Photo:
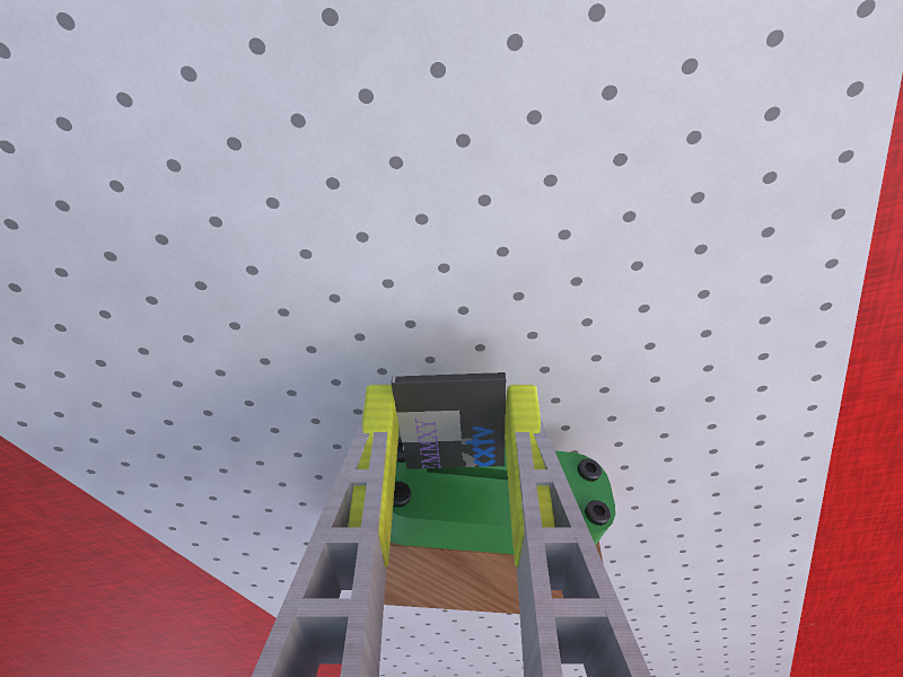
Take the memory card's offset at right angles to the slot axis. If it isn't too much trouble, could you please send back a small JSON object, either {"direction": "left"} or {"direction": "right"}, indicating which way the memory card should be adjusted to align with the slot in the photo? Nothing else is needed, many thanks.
{"direction": "right"}
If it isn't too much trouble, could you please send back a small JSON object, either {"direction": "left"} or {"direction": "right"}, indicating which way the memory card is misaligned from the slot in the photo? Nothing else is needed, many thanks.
{"direction": "left"}
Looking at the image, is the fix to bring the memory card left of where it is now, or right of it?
The fix is to bring it right.
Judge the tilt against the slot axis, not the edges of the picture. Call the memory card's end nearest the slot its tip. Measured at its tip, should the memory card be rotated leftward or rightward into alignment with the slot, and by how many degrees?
Leftward, 13°
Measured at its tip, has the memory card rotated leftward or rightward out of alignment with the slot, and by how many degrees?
Rightward, 13°
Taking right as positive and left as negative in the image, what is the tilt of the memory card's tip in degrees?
13°
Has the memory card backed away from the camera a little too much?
No
